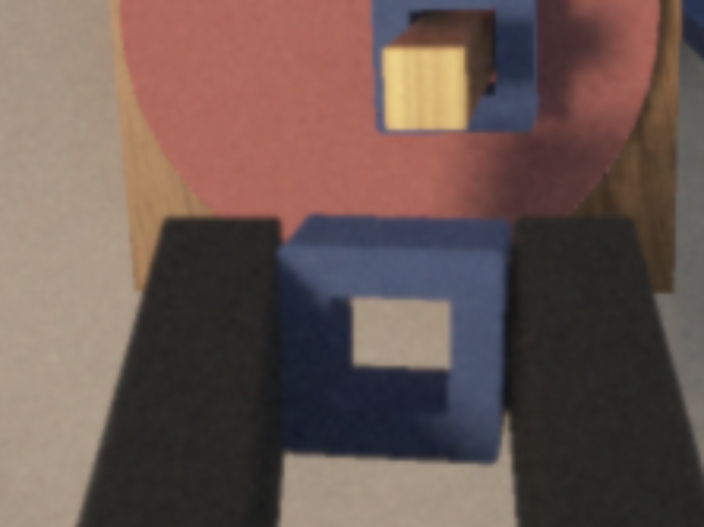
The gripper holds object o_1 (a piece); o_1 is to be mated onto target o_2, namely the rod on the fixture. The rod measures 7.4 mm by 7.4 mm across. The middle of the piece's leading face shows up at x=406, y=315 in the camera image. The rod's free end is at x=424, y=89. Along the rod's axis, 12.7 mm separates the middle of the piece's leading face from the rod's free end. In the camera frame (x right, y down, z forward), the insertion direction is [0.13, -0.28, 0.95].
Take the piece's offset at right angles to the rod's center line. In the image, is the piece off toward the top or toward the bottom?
Bottom
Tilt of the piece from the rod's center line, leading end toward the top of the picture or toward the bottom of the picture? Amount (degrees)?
0°
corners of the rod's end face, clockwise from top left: x=383, y=49, x=464, y=48, x=466, y=129, x=386, y=130
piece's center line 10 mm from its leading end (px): x=391, y=352
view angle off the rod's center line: 11°
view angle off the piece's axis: 19°
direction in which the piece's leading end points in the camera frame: [0.13, -0.28, 0.95]
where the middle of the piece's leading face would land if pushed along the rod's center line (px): x=423, y=275
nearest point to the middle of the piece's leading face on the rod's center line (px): x=407, y=112
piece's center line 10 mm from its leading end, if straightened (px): x=391, y=352
